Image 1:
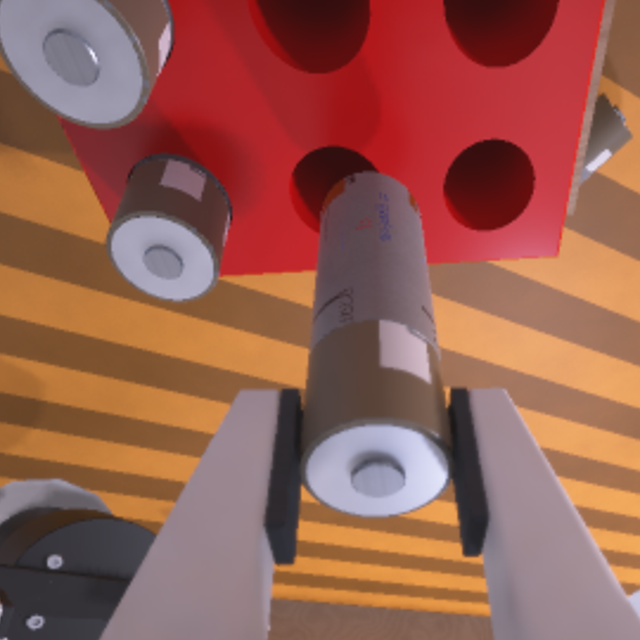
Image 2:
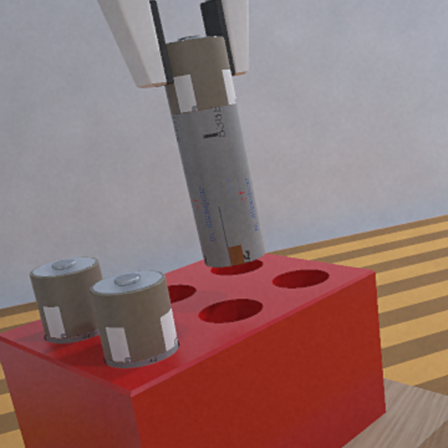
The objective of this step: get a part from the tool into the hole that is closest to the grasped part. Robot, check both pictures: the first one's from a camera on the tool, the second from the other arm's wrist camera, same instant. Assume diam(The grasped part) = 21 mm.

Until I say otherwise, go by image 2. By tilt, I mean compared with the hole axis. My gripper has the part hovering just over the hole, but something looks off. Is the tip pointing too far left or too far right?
Too far right.

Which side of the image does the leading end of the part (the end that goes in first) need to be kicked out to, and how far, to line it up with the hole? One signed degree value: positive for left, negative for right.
3°

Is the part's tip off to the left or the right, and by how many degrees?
The right, 3°

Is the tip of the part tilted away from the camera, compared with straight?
No

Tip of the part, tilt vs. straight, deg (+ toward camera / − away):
2°

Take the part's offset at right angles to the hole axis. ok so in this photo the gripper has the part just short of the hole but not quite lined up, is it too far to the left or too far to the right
too far to the right

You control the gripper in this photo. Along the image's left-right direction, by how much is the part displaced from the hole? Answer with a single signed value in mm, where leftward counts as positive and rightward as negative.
-4.2 mm

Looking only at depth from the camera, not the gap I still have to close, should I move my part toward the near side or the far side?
Toward the near side.

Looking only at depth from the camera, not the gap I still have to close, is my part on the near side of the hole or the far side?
It's on the far side.
